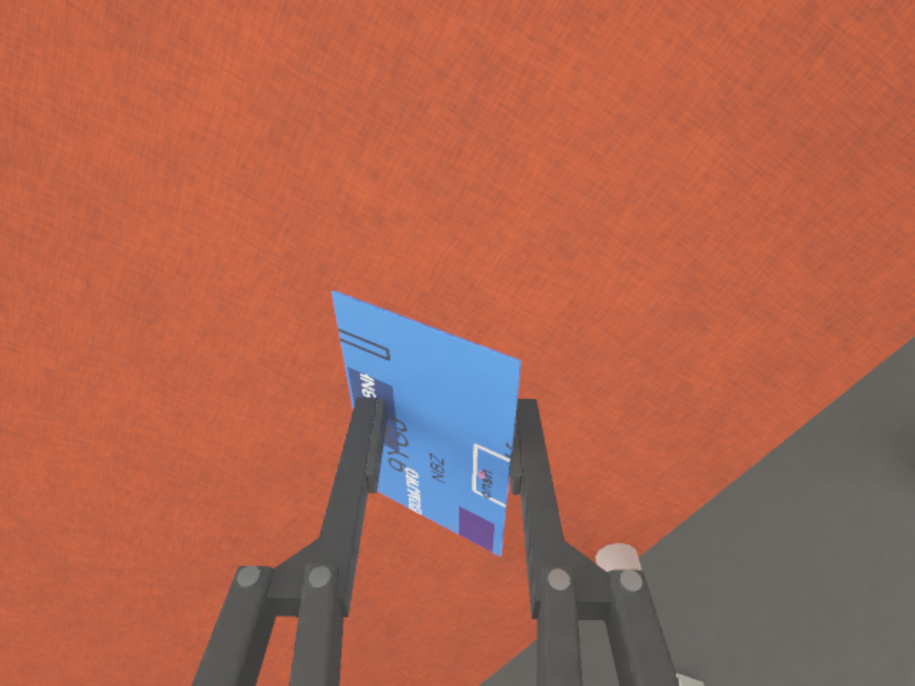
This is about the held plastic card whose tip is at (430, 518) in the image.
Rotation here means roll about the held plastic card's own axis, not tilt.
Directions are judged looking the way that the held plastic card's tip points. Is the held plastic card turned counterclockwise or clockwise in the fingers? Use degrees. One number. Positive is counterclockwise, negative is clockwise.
-29.5

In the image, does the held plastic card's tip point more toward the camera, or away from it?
away

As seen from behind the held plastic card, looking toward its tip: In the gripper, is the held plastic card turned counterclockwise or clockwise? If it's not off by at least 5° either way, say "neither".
clockwise

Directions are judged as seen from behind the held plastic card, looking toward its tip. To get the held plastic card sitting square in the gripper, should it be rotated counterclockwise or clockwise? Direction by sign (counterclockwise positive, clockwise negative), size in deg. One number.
+29.5
